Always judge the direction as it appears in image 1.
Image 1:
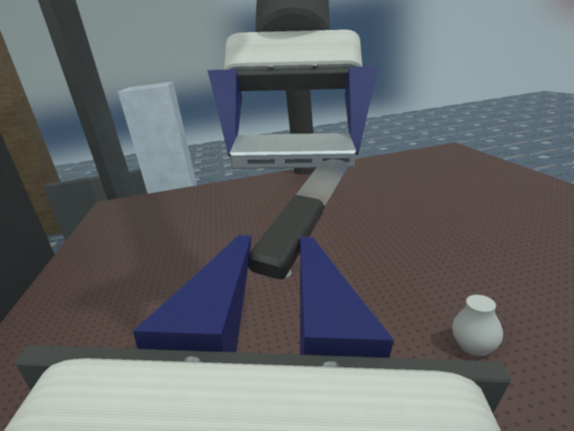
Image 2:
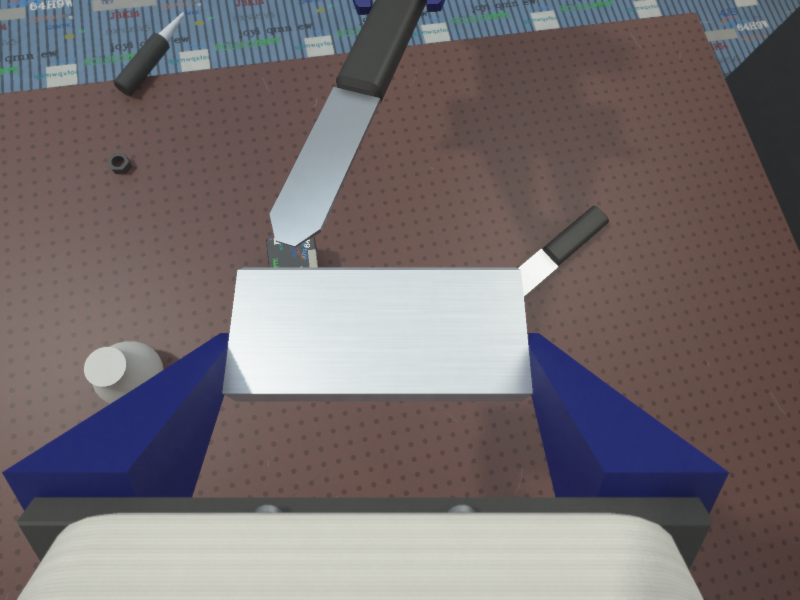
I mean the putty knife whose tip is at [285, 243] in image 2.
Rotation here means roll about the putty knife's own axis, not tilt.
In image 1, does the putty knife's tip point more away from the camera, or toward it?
away
